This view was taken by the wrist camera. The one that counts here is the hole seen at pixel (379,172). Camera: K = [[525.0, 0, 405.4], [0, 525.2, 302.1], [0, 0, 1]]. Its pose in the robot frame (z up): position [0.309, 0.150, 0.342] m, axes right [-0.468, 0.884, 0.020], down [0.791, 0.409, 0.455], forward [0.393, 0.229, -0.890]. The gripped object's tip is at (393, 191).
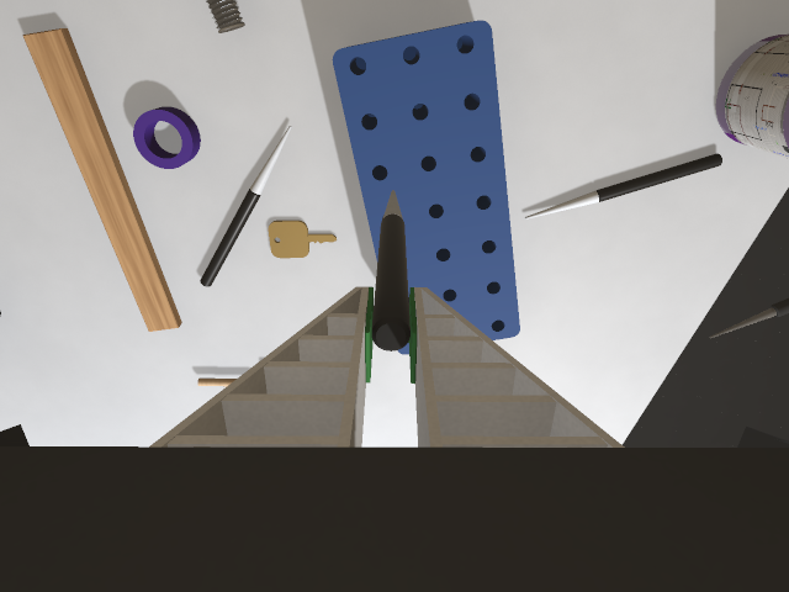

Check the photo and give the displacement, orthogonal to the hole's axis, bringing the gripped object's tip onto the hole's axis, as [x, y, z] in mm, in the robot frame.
[10.7, -2.9, 0.0]

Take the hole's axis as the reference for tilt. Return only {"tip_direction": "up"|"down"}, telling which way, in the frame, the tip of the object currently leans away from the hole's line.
{"tip_direction": "down"}

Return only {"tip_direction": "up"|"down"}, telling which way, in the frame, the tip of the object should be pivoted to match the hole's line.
{"tip_direction": "up"}

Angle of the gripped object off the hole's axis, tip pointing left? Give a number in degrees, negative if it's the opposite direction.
-0.1

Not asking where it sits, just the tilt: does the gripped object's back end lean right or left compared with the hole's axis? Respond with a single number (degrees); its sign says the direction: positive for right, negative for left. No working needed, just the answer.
-0.1

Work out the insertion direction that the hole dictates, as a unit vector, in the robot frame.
[0.00, 0.00, -1.00]

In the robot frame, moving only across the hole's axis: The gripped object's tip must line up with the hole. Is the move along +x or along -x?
+x

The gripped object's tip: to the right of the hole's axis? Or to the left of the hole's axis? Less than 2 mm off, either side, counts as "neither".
right

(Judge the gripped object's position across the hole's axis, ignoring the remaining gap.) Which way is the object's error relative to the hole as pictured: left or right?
Right

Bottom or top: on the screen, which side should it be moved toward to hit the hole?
bottom

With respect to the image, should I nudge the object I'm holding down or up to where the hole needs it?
down

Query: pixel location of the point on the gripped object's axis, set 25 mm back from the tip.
(393, 207)

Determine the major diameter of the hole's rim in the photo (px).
15

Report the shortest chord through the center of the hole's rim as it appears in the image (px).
15

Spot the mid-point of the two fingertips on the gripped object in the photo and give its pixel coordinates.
(391, 310)

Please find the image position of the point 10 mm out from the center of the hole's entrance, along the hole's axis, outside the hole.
(379, 177)

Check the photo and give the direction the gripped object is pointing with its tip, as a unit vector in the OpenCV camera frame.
[-0.02, -0.43, 0.90]

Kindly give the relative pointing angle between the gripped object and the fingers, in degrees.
2.6

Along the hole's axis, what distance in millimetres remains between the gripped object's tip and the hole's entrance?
Can't tell exactly from nearly end-on: about 49 to 80 mm. A look from the side would settle it.

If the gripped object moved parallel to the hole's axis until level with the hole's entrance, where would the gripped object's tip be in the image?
(393, 158)

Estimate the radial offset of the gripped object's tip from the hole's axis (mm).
11
